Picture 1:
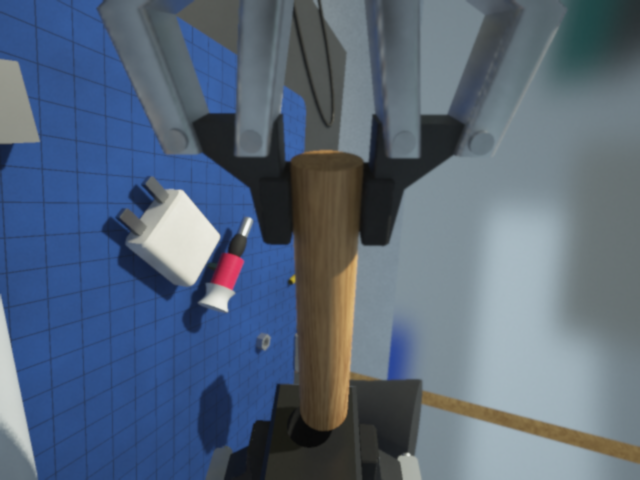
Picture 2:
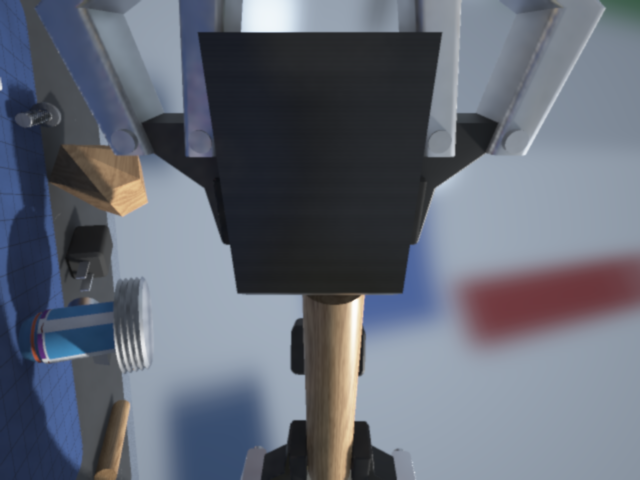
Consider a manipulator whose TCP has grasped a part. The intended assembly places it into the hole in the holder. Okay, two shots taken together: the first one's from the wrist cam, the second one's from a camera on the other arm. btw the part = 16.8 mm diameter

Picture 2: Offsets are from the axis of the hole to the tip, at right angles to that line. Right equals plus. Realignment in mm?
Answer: -5 mm

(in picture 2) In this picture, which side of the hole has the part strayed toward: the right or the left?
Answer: It has strayed toward the right.

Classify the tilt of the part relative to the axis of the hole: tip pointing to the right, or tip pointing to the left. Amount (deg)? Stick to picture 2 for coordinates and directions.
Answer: 0°

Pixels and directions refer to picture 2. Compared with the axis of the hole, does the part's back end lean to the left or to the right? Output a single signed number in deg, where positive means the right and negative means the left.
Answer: 0
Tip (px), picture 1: [323, 407]
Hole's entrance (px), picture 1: [309, 424]
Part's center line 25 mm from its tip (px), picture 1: [324, 358]
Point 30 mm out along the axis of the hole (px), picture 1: [308, 368]
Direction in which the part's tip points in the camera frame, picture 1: [0.00, 0.87, 0.49]
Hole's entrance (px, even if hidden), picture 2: [314, 252]
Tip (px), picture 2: [333, 284]
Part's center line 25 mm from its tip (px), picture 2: [331, 350]
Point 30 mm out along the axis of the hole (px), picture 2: [315, 339]
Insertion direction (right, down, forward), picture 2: [0.00, -0.87, -0.49]
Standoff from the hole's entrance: 1.0 cm
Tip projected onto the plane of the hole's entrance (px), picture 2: [334, 253]
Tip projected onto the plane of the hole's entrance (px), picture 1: [323, 424]
